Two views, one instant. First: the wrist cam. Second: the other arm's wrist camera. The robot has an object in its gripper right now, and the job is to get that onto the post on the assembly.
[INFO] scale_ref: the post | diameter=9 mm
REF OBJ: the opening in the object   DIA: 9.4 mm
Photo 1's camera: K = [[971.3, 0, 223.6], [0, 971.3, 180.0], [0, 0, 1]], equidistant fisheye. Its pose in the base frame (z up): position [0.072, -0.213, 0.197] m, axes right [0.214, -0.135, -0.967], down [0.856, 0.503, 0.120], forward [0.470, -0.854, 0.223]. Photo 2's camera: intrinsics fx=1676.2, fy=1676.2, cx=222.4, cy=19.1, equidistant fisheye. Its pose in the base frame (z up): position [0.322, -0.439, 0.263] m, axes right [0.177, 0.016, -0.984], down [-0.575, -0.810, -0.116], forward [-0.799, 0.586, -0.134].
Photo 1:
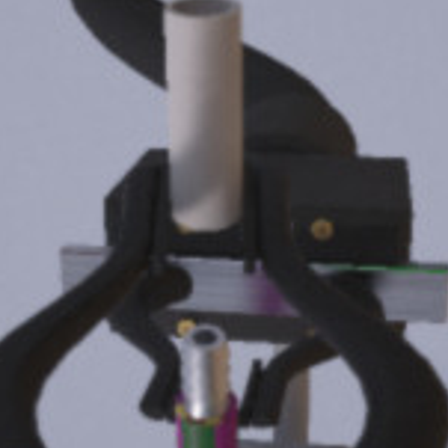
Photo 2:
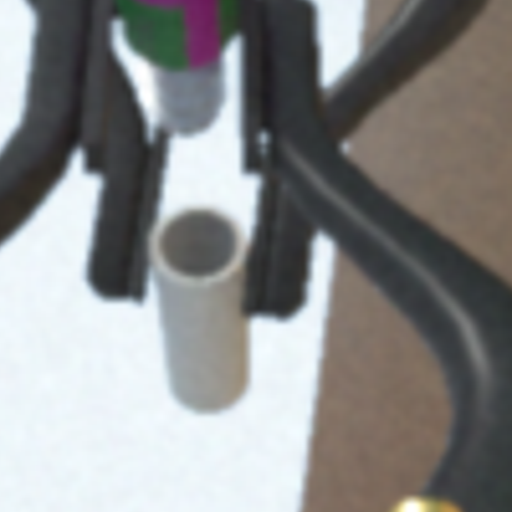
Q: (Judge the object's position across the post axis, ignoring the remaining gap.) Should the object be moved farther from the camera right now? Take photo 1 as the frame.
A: No
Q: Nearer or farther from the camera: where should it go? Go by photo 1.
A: nearer
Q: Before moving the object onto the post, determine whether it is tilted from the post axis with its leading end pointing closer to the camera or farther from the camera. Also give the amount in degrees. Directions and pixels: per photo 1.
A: 3° closer
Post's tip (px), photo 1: (204, 337)
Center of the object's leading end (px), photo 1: (206, 213)
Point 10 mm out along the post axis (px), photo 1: (203, 291)
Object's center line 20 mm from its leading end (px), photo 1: (204, 100)
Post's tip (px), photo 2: (187, 109)
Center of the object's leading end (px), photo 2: (198, 243)
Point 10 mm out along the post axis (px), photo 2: (191, 158)
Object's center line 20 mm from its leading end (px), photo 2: (204, 323)
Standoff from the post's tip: 23.5 mm
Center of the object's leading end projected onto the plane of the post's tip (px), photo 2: (189, 137)
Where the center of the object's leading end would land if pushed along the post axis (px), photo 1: (209, 325)
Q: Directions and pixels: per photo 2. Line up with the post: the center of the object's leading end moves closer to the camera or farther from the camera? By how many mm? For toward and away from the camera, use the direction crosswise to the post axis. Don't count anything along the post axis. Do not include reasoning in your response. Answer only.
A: 3.5 mm farther
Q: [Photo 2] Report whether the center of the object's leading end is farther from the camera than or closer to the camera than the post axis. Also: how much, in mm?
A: 3.5 mm closer
